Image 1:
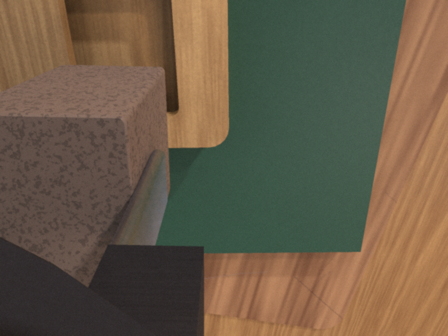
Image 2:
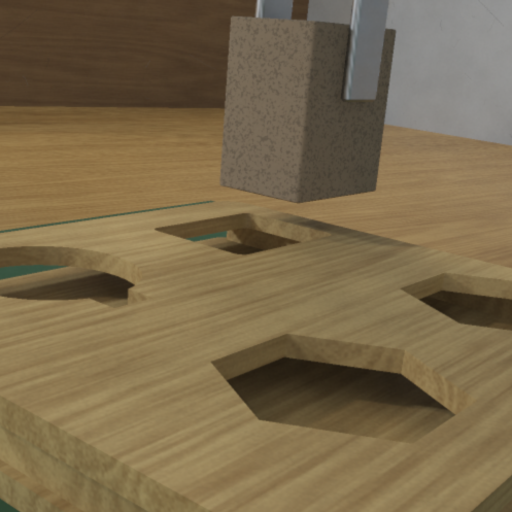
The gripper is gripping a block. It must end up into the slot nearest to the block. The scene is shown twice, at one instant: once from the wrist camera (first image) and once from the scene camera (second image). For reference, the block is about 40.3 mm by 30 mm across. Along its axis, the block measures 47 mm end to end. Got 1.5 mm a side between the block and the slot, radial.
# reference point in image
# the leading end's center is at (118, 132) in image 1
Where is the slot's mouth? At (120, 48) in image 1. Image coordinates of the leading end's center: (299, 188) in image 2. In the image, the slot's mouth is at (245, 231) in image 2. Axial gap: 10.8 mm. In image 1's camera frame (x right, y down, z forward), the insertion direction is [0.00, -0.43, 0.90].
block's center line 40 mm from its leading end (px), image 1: (70, 197)
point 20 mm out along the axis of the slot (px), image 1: (100, 59)
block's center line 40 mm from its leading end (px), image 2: (312, 49)
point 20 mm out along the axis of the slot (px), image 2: (251, 161)
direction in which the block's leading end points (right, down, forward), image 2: [-0.07, 0.95, 0.31]
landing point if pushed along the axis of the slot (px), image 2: (295, 223)
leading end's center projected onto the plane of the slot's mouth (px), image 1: (127, 121)
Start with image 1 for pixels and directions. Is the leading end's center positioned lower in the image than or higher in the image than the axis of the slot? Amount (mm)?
lower, 23.3 mm
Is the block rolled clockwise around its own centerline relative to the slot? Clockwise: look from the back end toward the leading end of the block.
yes
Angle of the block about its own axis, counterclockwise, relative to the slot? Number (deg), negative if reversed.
-2
